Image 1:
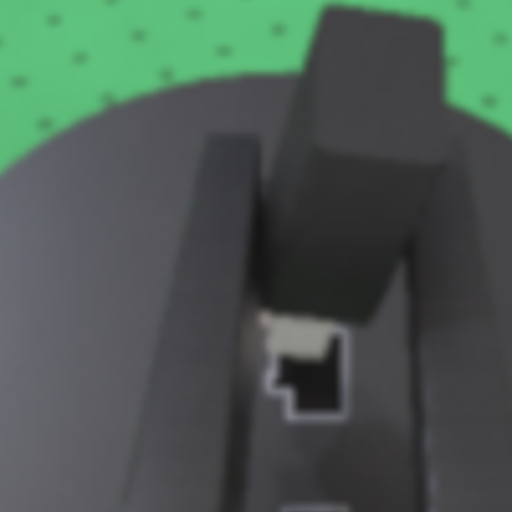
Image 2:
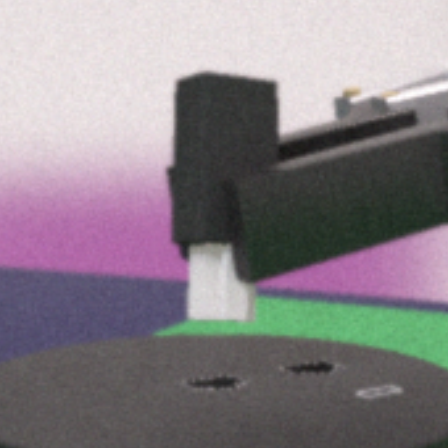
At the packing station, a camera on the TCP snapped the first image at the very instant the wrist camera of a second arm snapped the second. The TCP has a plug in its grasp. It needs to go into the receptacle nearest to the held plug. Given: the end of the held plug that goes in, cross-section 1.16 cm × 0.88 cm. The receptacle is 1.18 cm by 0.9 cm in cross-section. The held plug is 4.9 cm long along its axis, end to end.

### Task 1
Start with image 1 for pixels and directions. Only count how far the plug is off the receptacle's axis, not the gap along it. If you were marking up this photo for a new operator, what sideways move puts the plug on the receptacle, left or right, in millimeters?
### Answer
Right, 3.0 mm
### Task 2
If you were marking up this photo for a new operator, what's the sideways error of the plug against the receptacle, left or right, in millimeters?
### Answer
Left, 3.0 mm
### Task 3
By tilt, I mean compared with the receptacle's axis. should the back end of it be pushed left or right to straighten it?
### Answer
left
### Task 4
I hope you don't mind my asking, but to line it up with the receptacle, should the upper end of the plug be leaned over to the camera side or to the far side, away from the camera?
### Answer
Far side
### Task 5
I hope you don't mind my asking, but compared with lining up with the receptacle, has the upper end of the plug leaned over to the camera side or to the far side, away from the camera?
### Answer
Camera side
